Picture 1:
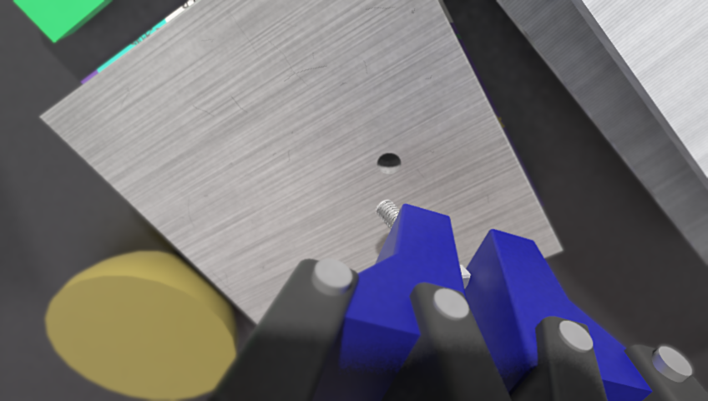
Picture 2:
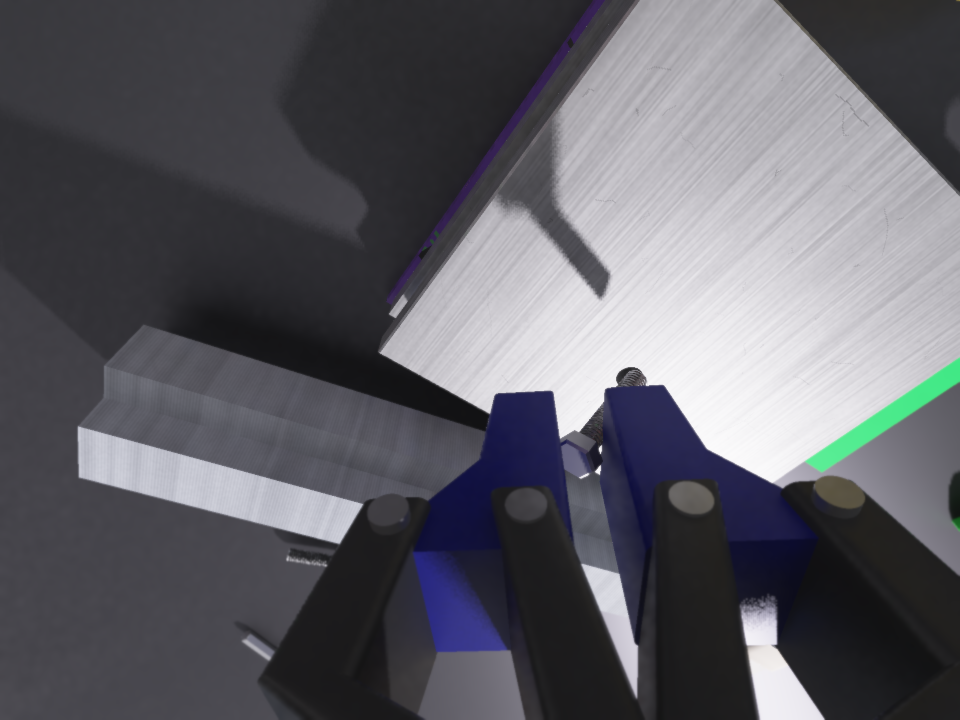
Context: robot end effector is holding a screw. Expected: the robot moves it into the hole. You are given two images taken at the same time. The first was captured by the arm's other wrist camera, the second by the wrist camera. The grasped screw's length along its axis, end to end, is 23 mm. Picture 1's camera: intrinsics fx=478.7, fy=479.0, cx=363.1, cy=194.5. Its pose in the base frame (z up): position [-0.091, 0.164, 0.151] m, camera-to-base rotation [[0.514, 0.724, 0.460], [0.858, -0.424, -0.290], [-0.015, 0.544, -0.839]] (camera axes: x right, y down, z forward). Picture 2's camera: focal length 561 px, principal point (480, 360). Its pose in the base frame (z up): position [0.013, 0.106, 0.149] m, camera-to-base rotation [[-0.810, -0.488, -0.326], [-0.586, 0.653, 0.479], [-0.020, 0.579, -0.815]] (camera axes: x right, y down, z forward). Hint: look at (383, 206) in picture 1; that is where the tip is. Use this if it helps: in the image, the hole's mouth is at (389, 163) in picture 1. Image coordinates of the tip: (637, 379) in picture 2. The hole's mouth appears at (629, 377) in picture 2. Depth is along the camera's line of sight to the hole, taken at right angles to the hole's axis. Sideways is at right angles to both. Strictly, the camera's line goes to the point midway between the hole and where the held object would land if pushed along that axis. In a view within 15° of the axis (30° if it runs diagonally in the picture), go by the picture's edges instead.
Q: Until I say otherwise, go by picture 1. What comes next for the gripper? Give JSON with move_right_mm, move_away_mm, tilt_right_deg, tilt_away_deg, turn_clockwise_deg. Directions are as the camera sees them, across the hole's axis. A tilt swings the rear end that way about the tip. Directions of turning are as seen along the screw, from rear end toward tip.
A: {"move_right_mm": 1.6, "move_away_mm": -5.5, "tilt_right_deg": -32, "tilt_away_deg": -15, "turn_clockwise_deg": 0}
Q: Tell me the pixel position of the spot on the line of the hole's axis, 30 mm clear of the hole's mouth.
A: (394, 256)
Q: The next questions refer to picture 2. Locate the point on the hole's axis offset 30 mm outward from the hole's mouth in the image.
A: (669, 501)
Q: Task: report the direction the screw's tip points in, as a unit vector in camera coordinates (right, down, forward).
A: [0.59, -0.50, 0.64]
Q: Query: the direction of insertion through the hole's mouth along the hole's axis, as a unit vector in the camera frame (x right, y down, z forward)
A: [0.02, -0.58, 0.81]
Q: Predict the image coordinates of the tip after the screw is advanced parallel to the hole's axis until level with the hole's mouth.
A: (628, 353)
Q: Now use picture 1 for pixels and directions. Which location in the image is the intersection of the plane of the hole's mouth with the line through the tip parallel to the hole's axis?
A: (382, 186)
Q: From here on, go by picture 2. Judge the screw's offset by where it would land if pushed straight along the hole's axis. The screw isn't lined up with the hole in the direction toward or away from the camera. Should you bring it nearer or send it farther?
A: Farther
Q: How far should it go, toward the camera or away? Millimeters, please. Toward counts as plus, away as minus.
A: -5.6 mm
